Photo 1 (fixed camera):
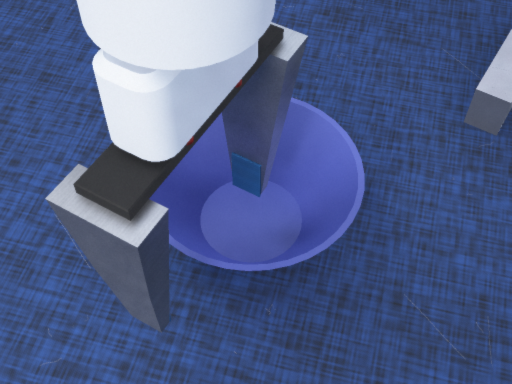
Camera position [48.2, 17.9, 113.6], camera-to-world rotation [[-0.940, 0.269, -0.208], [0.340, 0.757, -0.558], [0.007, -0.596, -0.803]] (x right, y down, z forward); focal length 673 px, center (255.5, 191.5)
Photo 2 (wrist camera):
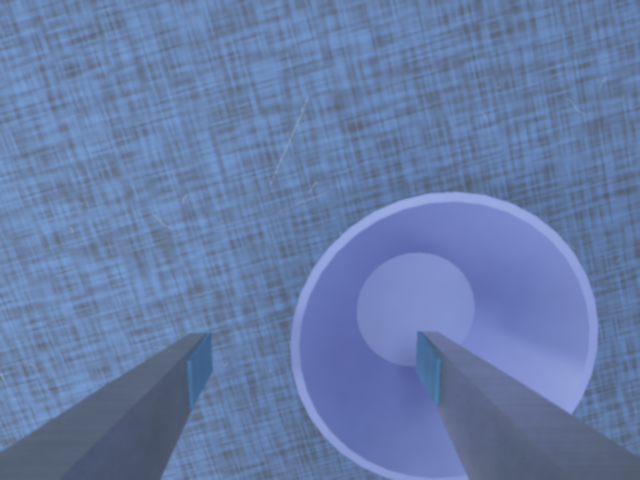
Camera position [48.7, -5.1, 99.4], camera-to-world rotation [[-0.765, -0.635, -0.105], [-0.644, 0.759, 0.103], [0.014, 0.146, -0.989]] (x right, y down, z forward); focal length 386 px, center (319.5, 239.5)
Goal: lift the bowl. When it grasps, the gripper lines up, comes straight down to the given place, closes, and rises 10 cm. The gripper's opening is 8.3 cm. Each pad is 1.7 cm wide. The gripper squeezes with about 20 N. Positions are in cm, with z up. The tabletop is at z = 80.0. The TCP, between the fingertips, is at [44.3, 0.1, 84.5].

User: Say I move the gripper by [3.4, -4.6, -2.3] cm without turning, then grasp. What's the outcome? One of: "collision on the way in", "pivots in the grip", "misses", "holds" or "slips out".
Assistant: collision on the way in

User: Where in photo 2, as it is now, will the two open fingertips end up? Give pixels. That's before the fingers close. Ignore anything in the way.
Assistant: [228, 208] and [415, 208]

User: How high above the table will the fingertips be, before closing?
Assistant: 2.3 cm
